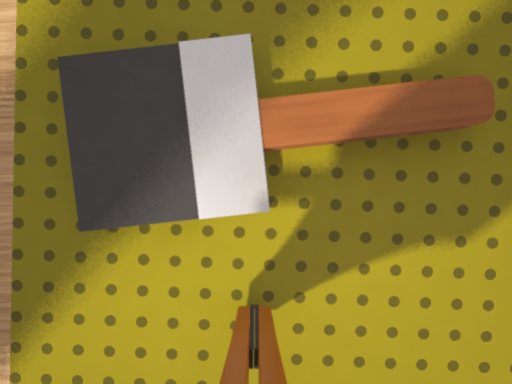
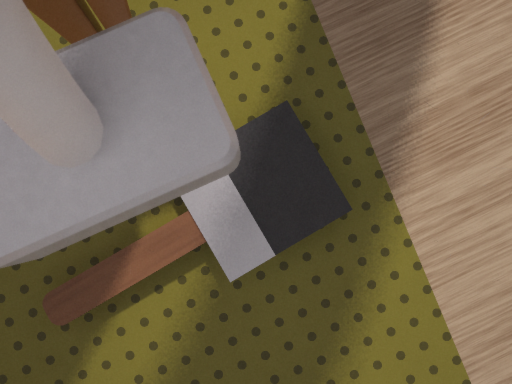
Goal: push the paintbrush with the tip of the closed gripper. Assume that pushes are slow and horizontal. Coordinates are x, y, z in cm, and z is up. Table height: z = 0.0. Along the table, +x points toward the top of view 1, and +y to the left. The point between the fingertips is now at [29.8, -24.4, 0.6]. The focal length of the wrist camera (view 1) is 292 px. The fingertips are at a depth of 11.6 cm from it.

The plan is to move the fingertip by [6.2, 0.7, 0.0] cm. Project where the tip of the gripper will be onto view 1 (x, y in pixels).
[236, 157]

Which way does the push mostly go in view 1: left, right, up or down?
up

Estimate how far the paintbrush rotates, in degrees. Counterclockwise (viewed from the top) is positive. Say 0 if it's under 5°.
0
